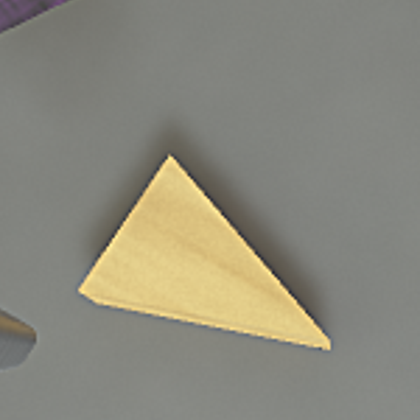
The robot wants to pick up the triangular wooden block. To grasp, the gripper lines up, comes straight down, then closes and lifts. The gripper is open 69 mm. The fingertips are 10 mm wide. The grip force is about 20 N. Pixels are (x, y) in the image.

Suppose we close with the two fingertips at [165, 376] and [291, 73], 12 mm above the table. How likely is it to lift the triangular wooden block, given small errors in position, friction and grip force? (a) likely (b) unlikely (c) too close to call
c
